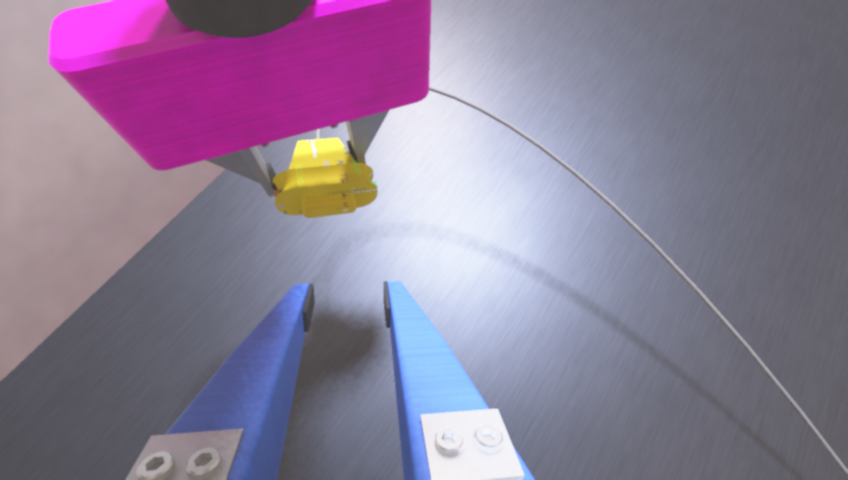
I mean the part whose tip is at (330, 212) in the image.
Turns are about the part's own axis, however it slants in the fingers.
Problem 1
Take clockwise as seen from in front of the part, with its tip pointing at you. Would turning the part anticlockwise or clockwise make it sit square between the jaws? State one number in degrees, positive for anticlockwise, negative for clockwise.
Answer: 9

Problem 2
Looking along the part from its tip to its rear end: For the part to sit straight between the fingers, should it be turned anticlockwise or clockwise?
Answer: anticlockwise

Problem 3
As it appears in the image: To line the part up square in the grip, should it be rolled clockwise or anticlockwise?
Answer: anticlockwise
